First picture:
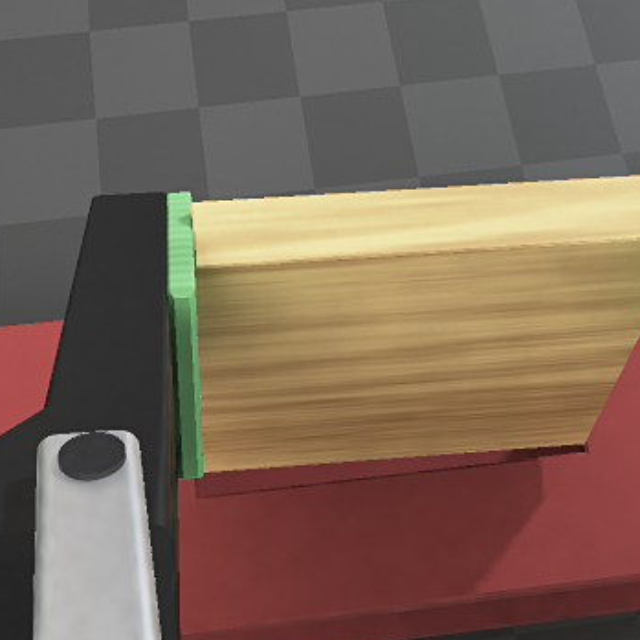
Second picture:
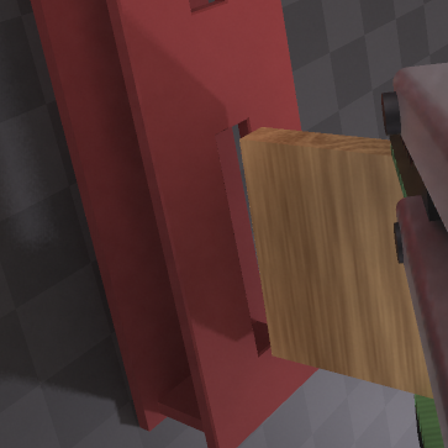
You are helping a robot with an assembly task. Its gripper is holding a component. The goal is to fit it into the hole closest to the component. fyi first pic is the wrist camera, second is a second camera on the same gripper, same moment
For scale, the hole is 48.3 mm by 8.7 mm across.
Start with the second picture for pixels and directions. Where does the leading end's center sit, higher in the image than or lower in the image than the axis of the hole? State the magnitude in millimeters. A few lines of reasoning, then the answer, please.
Leading end at [266, 243], hole at [253, 240]
Gap along the axis ≈ 3.5 mm
Pushed straight in, it lands at [253, 240]
Its miss has a component of 0.7 px down in the image
Scale that way ≈ 5.13 px/mm
Offset = 0.7 / 5.13 = 0.1 mm
Final answer: lower, 0.1 mm
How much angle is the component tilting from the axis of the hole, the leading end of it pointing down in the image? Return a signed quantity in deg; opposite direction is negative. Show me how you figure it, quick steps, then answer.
Leading end at [266, 243]
30 mm back along its center line: [401, 269]
If it were straight, that would be at [393, 274]
The difference has a component of 6.8 px up in the image
At about 5.74 px/mm, that's 6.8 / 5.74 = 1.2 mm
Its back end leans asin(1.2 / 30) = 2° that way, so its leading end points down in the image
Final answer: +2
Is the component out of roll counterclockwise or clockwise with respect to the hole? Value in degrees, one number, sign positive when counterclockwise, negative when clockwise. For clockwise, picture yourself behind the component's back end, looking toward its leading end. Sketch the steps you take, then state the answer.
Across its leading end, its midline runs from [249, 132] to [281, 346]
Matched to the hole, that would run from [247, 134] to [283, 343]
So it's rolled about 2° clockwise
Final answer: -2
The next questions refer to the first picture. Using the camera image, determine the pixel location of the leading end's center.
[392, 430]
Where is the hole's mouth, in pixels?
[389, 437]
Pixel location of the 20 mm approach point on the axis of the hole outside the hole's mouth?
[404, 385]
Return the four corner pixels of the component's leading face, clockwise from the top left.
[201, 416], [572, 390], [584, 444], [204, 473]
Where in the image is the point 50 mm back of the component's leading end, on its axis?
[437, 231]
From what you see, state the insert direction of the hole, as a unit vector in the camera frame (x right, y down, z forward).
[-0.03, 0.57, 0.82]
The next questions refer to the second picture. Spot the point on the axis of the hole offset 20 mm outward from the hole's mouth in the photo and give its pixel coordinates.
[333, 259]
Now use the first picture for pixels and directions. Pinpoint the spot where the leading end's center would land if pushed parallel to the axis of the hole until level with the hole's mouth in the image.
[390, 438]
